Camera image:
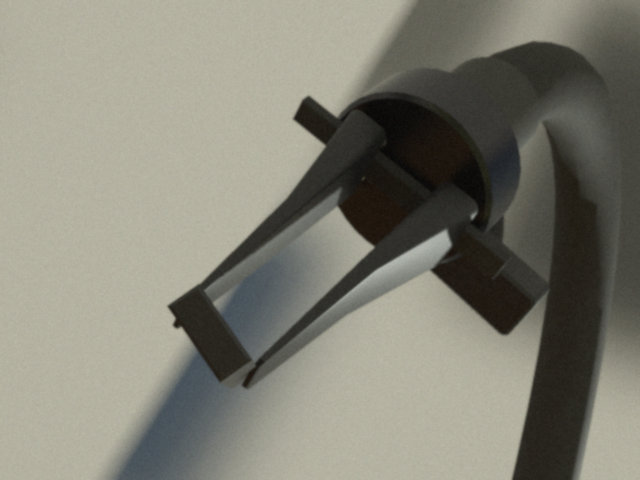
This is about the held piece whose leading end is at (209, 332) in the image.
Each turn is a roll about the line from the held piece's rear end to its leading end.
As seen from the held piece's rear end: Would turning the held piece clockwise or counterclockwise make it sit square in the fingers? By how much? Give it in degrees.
Clockwise, 14°

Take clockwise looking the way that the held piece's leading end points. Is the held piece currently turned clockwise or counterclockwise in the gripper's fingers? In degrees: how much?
Counterclockwise, 14°

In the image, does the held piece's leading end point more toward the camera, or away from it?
Toward
